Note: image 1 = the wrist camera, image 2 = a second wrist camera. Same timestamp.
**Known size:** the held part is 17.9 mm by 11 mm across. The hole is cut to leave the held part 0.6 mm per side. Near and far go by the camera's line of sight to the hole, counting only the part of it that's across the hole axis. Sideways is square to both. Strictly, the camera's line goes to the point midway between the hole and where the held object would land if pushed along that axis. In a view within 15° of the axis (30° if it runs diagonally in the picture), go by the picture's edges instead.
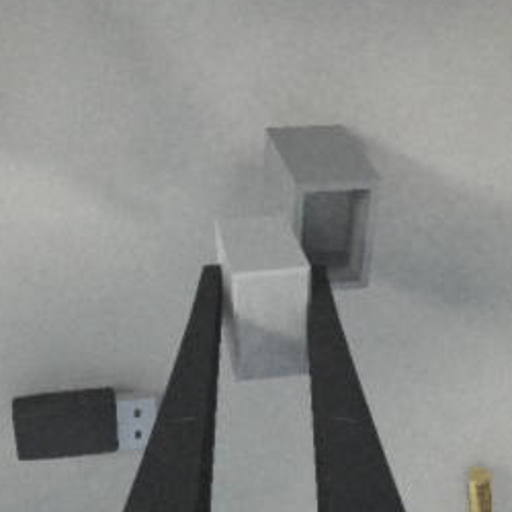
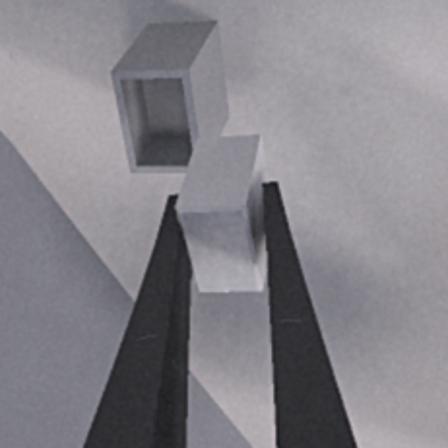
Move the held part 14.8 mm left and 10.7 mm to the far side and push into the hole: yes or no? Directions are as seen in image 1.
No. That move goes the wrong way. Swing the held part's rear end 5.7° to the far side, pivoting on its leading end. Twist it 2.4° clockwise, as seen from its rear end. Shift the held part 14.8 mm right and 10.7 mm to the far side. Then slide it straight in.
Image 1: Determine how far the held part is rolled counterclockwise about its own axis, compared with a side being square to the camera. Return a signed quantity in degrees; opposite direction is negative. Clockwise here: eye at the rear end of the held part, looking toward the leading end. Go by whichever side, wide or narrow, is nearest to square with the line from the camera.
-16.4
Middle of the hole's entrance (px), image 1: [333, 238]
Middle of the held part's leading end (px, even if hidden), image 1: [251, 267]
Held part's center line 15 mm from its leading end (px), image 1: [266, 311]
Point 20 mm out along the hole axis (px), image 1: [366, 298]
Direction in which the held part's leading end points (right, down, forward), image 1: [-0.17, -0.46, 0.87]
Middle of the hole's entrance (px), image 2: [158, 123]
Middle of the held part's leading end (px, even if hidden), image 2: [237, 176]
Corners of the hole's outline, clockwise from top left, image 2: [120, 79], [181, 77], [195, 166], [136, 166]
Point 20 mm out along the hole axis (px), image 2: [127, 178]
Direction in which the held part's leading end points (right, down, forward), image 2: [0.15, -0.63, 0.76]
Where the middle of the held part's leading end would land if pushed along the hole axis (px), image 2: [251, 139]
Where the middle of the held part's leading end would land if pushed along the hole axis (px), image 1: [236, 227]
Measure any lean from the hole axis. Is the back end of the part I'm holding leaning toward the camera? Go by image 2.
No.
